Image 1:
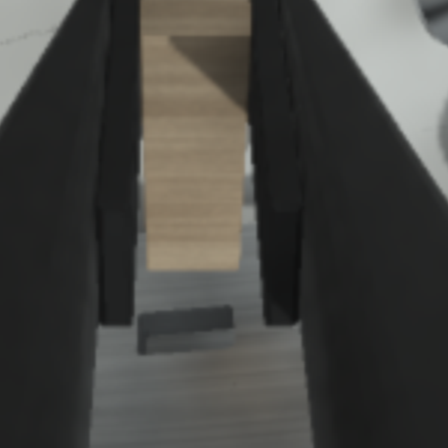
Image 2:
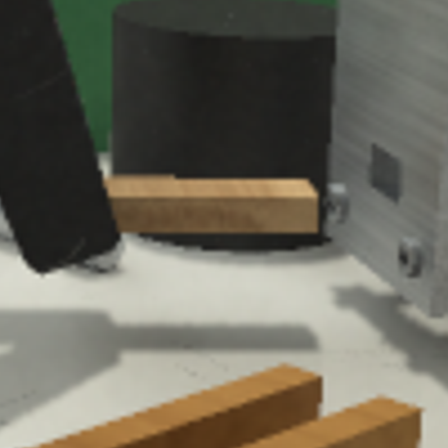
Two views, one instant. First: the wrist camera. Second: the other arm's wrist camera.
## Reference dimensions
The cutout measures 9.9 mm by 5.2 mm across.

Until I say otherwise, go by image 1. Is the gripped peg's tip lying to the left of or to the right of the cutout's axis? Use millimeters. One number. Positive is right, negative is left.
3.2
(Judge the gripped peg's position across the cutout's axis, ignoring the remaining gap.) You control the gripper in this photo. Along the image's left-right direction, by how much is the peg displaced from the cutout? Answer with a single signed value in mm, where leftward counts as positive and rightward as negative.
-3.2 mm
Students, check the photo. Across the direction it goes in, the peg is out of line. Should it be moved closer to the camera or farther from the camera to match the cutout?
Closer
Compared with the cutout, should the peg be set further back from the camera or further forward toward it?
Further forward
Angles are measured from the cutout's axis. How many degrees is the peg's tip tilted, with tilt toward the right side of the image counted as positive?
-9°
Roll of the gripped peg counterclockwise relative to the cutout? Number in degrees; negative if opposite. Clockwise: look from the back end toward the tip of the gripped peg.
0
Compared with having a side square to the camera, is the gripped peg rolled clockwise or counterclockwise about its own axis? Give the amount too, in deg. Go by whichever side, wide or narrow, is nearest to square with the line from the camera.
Counterclockwise, 1°
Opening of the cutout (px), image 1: [185, 330]
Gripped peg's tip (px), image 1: [192, 251]
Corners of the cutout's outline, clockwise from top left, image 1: [137, 312], [233, 304], [234, 347], [136, 355]
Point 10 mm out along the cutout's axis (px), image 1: [167, 280]
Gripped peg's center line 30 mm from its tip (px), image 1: [195, 56]
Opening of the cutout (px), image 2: [385, 173]
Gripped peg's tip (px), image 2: [311, 205]
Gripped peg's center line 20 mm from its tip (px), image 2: [142, 204]
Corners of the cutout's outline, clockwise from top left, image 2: [372, 142], [402, 161], [399, 205], [369, 185]
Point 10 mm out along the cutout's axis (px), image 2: [305, 175]
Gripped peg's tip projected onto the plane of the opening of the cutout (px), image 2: [376, 203]
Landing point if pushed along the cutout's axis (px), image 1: [206, 294]
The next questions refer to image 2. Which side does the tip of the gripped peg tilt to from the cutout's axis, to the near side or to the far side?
Near side
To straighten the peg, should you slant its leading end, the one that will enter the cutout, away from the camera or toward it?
away
